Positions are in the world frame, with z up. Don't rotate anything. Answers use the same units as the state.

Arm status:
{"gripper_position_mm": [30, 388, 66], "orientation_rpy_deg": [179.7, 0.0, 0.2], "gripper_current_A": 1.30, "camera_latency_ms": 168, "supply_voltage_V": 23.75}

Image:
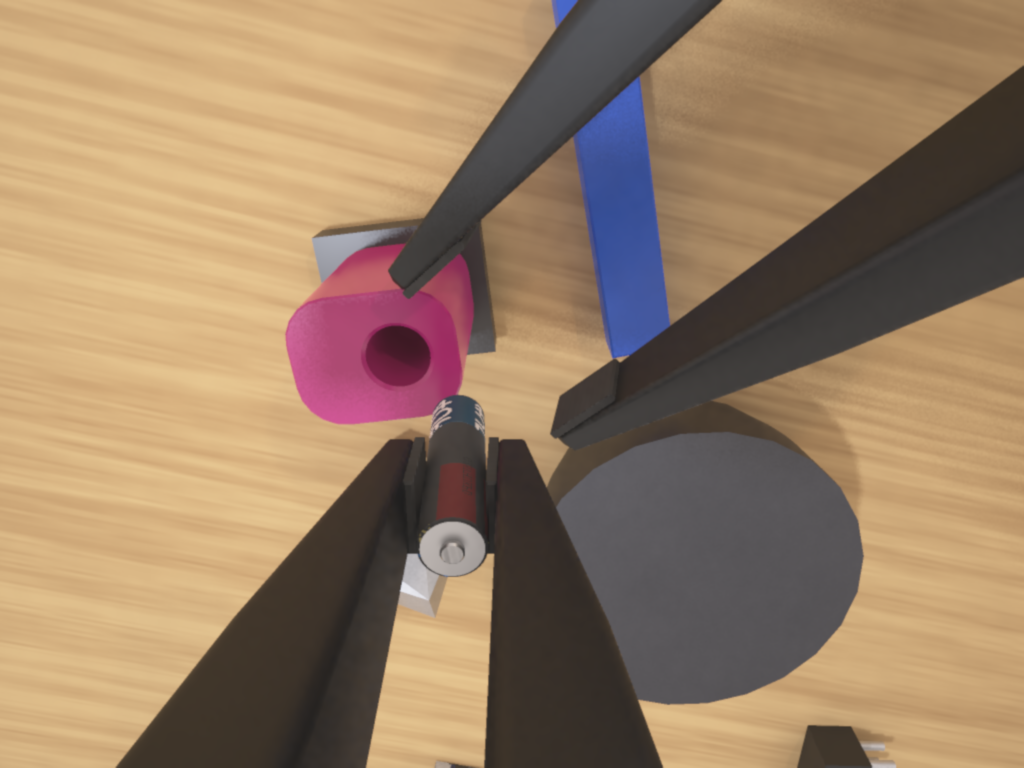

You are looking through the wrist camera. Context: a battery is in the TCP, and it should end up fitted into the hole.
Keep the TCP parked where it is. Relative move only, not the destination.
[0, 0, 0]
